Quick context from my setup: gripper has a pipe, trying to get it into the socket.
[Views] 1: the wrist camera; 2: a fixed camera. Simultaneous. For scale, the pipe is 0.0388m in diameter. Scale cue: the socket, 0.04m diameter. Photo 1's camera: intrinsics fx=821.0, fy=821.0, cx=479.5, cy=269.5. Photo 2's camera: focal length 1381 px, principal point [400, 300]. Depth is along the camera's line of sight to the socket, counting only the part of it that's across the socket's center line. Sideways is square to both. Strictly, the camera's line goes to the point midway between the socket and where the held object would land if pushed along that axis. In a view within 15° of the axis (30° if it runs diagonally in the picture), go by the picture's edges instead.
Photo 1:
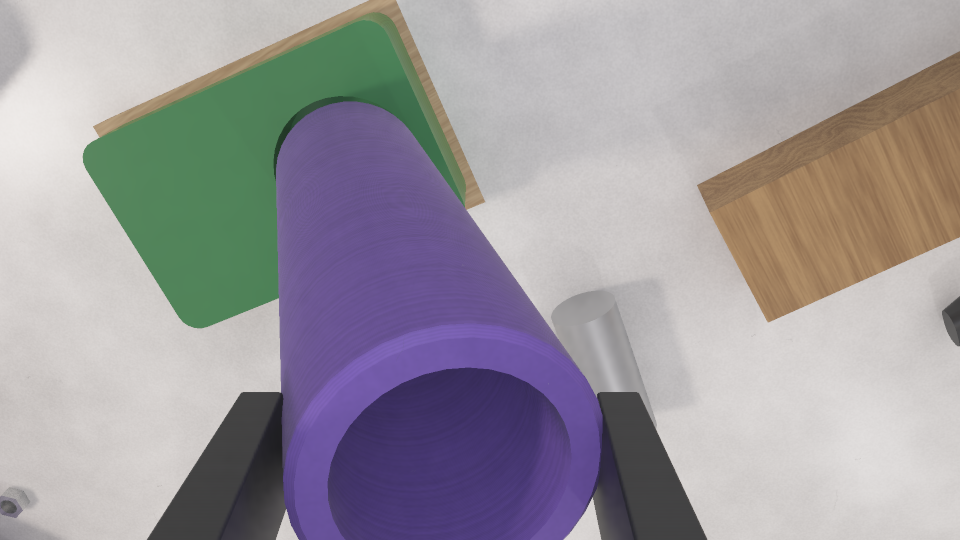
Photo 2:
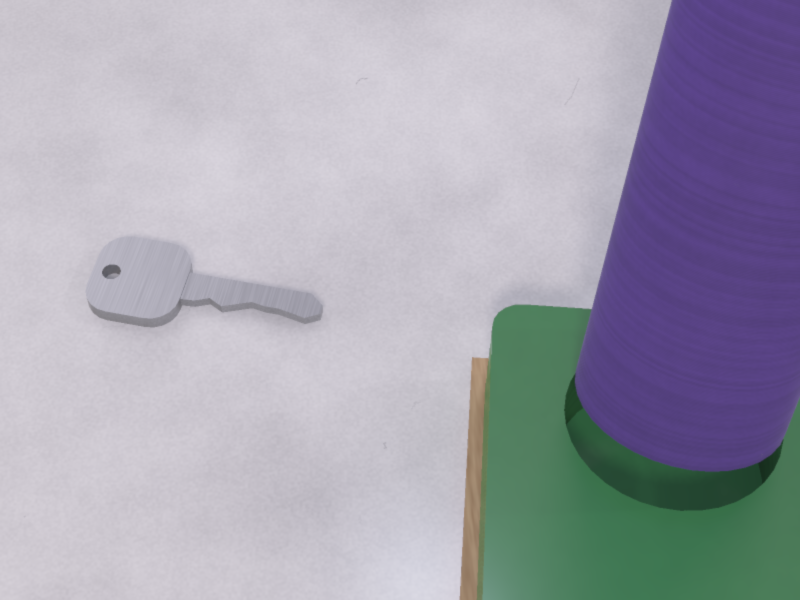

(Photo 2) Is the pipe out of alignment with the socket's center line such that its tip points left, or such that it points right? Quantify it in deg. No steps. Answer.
1° left
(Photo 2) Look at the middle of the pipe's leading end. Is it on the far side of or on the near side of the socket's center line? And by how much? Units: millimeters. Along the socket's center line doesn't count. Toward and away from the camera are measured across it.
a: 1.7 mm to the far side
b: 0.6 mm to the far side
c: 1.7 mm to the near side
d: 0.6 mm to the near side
a
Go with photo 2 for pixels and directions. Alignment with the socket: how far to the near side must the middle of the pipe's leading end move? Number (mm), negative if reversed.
1.7
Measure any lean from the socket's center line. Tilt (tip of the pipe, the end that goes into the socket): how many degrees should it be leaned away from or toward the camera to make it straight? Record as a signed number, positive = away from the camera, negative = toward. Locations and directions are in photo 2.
13°
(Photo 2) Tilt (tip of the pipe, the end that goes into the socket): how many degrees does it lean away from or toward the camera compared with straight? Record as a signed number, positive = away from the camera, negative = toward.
-13°
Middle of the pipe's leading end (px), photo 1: [351, 175]
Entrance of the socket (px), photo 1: [347, 170]
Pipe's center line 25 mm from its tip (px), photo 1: [360, 203]
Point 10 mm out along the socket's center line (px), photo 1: [342, 181]
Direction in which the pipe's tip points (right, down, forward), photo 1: [-0.23, -0.37, 0.90]
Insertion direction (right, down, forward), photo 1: [0.00, -0.38, 0.92]
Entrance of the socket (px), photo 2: [673, 417]
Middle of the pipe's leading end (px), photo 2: [680, 396]
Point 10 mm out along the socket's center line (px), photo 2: [682, 384]
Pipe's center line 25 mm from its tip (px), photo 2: [716, 286]
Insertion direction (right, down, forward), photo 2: [-0.02, 0.66, 0.75]
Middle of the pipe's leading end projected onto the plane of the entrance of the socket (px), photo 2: [676, 411]
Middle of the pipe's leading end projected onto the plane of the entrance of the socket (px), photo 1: [354, 170]
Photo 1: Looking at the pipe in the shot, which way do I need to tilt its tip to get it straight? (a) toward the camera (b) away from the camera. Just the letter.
a
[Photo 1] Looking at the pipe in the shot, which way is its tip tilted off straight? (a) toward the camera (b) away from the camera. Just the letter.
b
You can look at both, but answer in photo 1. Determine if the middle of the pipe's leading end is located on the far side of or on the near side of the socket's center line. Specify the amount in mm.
0.9 mm to the near side
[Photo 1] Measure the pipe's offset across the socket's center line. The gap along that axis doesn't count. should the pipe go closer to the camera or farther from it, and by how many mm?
farther from the camera, 0.9 mm
